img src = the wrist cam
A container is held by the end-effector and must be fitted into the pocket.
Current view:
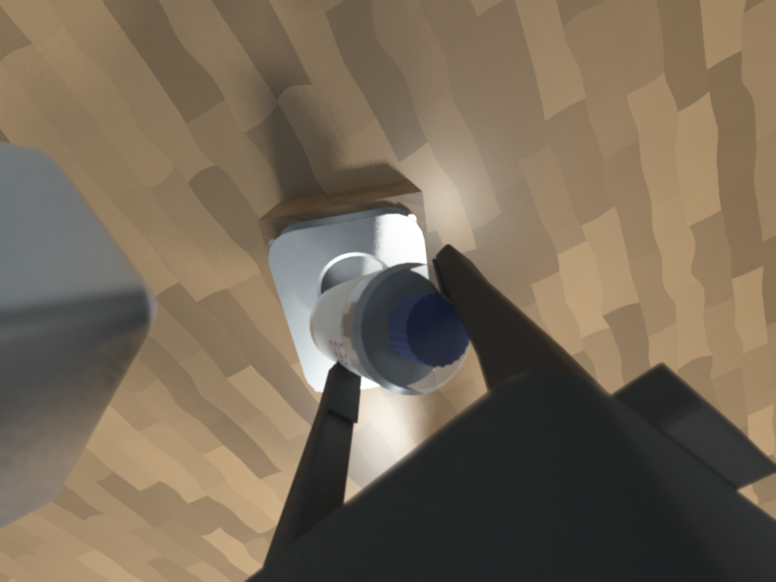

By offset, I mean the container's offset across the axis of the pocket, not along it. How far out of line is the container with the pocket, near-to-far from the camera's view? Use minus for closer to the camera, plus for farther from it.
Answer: +5.5 mm
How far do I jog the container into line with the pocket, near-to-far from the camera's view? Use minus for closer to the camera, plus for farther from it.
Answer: -5.5 mm
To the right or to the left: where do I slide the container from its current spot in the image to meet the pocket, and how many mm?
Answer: To the right, 3.7 mm
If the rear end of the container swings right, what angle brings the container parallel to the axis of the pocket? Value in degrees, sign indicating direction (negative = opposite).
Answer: -16.2
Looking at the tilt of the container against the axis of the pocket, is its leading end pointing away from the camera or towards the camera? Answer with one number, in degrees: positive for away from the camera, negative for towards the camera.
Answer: +28.4
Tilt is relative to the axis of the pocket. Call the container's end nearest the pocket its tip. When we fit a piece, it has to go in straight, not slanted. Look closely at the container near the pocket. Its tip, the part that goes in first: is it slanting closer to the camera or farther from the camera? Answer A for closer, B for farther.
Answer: B
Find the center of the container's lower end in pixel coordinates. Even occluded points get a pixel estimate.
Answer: (349, 323)
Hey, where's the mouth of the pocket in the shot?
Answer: (357, 291)
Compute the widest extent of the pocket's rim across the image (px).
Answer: 73
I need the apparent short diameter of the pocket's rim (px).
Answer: 66
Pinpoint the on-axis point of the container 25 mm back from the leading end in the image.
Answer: (364, 324)
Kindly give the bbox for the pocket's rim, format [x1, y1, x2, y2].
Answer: [320, 256, 393, 323]
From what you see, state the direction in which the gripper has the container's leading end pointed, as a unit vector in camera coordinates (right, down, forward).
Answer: [-0.37, 0.07, 0.93]
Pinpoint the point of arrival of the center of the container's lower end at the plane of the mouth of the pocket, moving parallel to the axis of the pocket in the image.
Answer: (350, 299)
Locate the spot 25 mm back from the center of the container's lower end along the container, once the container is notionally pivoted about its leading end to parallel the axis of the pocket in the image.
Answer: (347, 351)
